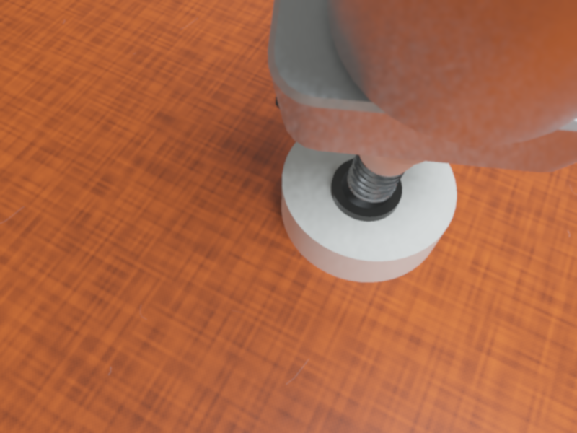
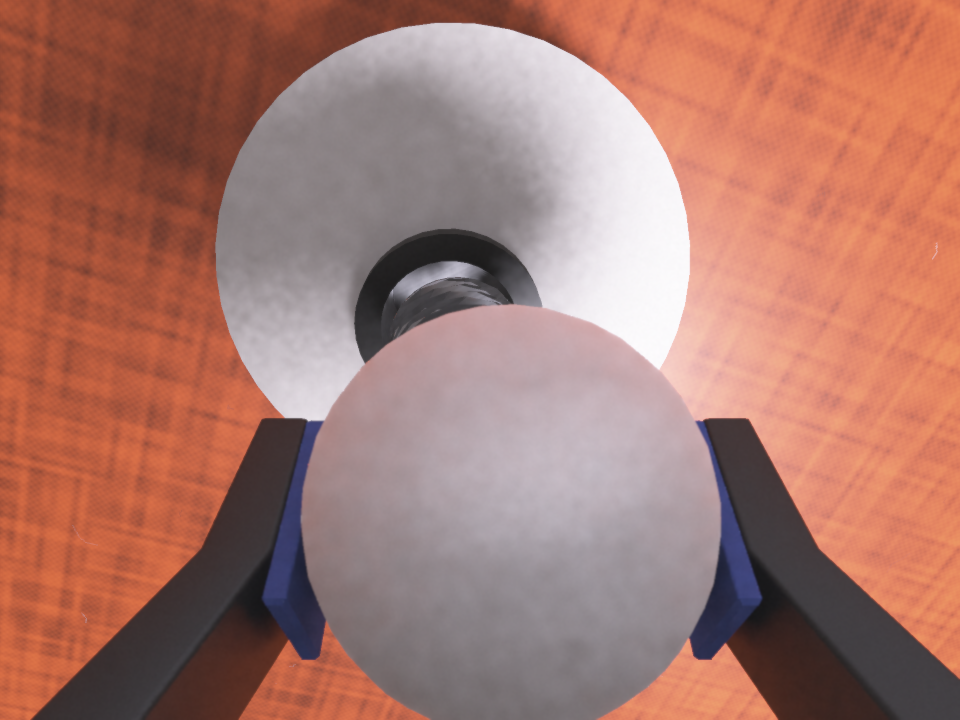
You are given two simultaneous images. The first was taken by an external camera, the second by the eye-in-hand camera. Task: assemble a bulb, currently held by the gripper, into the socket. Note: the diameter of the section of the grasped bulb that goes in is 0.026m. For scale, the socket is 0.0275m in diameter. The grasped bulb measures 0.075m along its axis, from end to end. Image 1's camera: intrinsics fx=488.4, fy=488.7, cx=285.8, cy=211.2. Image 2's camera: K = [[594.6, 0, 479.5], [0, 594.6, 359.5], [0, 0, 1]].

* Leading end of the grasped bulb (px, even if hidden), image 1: (370, 182)
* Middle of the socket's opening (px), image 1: (367, 185)
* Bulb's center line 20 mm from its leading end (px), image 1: (381, 160)
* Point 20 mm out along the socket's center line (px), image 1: (373, 164)
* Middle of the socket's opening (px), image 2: (450, 328)
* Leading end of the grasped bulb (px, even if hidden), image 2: (454, 339)
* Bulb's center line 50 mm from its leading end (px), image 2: (501, 483)
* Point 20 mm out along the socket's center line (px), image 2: (449, 369)
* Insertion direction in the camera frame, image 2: [-0.04, -0.39, 0.92]
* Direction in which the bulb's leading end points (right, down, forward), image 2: [-0.15, -0.37, 0.92]
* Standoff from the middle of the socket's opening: 4.4 mm
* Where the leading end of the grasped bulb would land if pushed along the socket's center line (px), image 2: (454, 331)
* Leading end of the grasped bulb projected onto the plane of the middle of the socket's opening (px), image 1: (368, 187)

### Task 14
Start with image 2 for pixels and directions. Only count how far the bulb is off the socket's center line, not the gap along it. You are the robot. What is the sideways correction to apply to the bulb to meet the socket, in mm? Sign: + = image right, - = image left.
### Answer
-0.9 mm

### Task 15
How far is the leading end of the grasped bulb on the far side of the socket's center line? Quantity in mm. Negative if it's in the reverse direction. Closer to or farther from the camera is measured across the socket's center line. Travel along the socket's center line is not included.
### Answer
0.6

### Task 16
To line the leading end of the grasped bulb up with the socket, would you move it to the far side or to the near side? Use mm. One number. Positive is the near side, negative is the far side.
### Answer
0.6

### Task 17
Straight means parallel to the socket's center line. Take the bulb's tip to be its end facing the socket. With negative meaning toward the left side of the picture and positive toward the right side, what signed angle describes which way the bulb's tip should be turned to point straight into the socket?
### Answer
+6°

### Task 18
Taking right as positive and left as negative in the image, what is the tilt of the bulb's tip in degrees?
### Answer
-6°

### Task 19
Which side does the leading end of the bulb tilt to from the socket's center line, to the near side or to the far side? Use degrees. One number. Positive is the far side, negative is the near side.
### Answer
1

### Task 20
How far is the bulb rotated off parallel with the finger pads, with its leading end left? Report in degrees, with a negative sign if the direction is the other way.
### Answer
8
